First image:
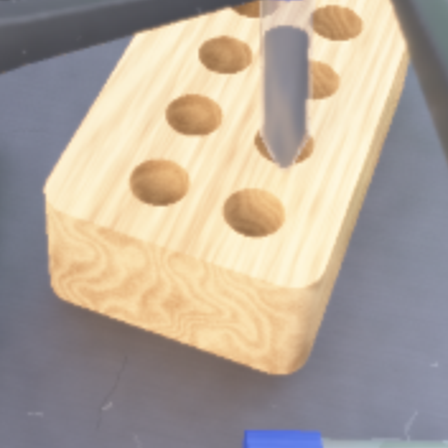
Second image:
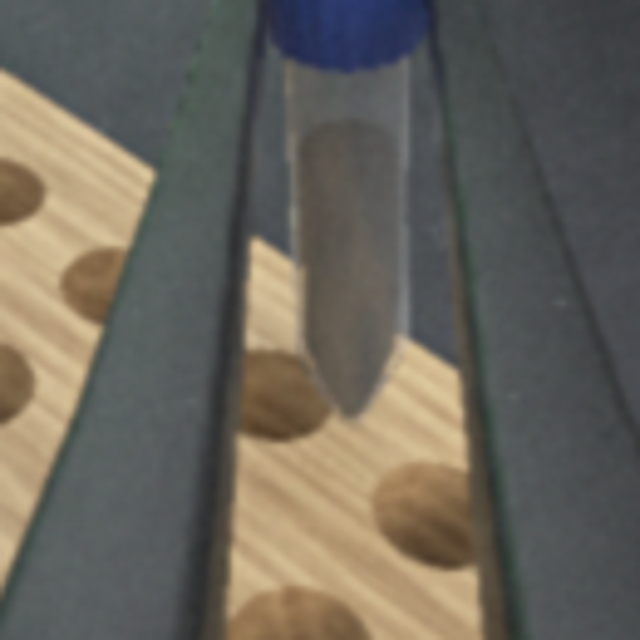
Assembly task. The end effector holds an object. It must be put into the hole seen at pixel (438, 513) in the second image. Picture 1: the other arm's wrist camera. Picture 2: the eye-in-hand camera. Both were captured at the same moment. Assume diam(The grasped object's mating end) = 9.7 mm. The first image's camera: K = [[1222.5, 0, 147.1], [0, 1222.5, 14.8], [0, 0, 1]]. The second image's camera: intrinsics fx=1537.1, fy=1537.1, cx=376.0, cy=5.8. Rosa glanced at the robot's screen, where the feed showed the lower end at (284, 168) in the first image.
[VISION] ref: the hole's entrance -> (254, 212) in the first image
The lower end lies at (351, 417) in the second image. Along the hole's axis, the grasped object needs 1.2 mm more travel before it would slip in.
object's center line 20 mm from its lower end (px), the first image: (285, 84)
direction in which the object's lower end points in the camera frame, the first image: [0.05, 0.86, 0.52]
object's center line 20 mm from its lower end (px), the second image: (349, 247)
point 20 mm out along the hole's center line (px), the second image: (491, 345)
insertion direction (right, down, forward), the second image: [-0.20, 0.85, 0.49]
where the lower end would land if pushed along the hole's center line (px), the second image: (349, 427)
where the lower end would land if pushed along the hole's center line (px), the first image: (283, 172)
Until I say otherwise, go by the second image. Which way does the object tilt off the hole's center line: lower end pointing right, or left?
right
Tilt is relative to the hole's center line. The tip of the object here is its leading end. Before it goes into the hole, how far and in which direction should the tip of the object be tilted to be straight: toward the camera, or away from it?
3° toward the camera
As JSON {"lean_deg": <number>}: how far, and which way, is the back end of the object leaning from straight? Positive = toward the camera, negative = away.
{"lean_deg": 3}
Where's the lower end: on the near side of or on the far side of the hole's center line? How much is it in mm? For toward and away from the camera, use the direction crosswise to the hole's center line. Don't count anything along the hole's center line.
6.8 mm to the far side
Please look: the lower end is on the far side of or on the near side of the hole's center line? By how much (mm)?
6.8 mm to the far side
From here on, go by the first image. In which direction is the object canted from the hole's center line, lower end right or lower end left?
right
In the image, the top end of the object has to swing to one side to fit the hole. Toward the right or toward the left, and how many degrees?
Toward the right, 5°
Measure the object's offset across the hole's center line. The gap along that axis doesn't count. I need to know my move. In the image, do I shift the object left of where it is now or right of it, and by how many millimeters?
Left of it, 4.7 mm
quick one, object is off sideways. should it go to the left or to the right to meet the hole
to the left
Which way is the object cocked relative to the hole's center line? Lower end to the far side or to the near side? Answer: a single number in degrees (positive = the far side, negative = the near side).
-10
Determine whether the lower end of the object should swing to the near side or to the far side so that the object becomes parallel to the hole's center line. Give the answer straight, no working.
far side
